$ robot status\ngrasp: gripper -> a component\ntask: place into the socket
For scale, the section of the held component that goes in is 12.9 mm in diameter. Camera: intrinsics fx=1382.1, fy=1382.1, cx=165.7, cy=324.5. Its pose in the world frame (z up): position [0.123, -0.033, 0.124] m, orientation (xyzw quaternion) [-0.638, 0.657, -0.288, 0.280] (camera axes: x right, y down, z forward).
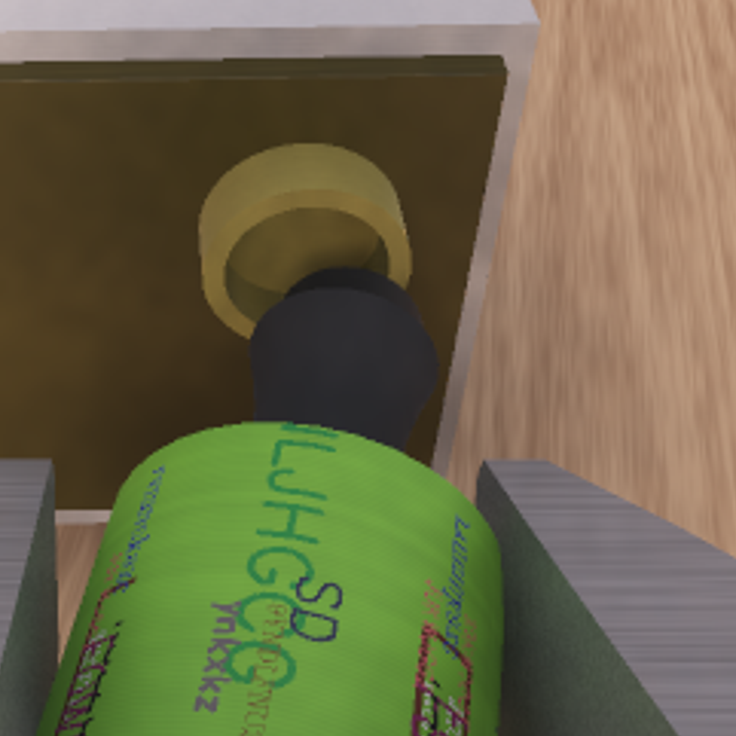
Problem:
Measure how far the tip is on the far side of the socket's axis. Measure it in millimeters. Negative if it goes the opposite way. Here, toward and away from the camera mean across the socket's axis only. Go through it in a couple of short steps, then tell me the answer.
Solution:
Tip at (350,320), socket at (306,272)
Gap along the axis ≈ 1.7 mm
Pushed straight in, it lands at (348,308)
Its miss has a component of 41.9 px away from the camera
Scale that way ≈ 8.38 px/mm
Offset = 41.9 / 8.38 = 5.0 mm
=> 5.0

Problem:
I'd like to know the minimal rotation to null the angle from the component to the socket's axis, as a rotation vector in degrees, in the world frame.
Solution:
[0, -1, 15]

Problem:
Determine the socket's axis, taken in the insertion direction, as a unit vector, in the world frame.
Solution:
[1.00, 0.00, 0.00]

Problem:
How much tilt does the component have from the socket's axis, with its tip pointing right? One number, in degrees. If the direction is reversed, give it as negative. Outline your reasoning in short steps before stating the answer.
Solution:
Tip at (350,320)
30 mm back along its center line: (298,583)
If it were straight, that would be at (402,598)
The difference has a component of 99.6 px left
At about 13.77 px/mm, that's 99.6 / 13.77 = 7.2 mm
Its back end leans asin(7.2 / 30) = 14° that way, so its tip points right
=> 14

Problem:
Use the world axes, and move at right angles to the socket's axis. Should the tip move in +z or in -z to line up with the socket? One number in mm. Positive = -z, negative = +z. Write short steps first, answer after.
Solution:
Move right ≈ -3.1 mm, along [0.00, -0.98, 0.20]
Move away from the camera ≈ -5.0 mm, along [0.00, -0.20, -0.98]
z: -3.1 × 0.2 + -5.0 × -0.98 = 4.3 mm
=> -4.3

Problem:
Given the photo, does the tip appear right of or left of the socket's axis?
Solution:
right

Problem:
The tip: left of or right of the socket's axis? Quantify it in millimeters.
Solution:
right, 3.1 mm

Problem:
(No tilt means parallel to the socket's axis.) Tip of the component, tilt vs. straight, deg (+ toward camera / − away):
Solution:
-4°

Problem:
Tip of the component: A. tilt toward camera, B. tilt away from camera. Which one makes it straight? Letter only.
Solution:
A

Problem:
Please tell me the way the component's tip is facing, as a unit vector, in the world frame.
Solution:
[0.97, -0.25, -0.02]

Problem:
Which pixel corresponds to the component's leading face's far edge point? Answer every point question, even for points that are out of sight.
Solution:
(357,371)

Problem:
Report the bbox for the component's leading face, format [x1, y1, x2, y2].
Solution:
[283, 266, 420, 371]

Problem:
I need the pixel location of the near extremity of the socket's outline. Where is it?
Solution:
(294,208)

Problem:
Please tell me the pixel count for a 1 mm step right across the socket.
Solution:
11.5
